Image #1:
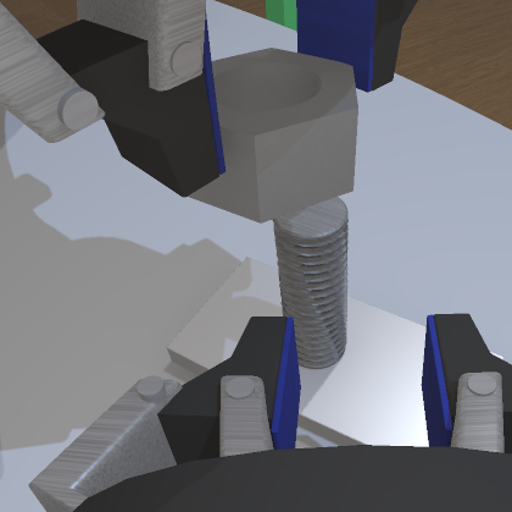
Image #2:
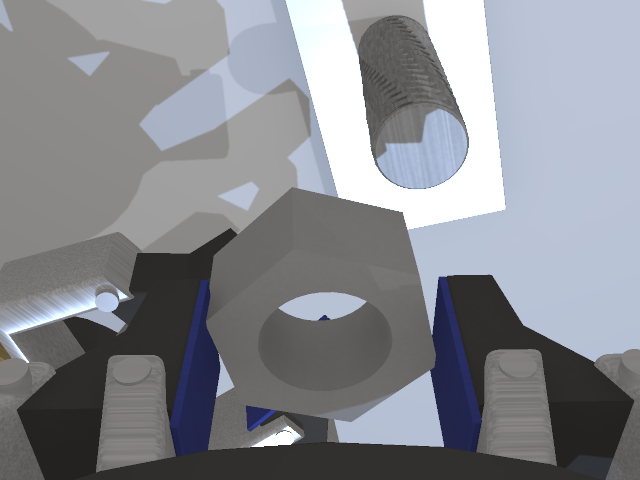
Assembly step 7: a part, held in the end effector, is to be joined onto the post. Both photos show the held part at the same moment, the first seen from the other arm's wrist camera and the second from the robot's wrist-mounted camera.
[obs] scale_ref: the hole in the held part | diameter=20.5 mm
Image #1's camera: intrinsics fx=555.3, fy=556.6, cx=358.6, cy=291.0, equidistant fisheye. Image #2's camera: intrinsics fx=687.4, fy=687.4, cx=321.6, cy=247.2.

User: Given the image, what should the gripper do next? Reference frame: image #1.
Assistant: Move the part 9 mm to the right and 21 mm away from the viewer. Then slide it straight on.
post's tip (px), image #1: (310, 211)
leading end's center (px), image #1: (267, 164)
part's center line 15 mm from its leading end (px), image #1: (264, 94)
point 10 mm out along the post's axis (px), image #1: (309, 179)
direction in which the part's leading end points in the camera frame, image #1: [-0.05, 0.70, 0.72]
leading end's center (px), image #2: (320, 275)
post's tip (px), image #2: (421, 149)
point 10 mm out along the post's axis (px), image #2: (427, 174)
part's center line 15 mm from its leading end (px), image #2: (324, 335)
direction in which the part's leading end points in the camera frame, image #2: [-0.05, -0.58, 0.81]
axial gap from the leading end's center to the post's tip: 29 mm
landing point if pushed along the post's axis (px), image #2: (319, 190)
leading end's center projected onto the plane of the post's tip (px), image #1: (278, 270)
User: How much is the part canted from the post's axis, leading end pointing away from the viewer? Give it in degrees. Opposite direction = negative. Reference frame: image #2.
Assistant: -1
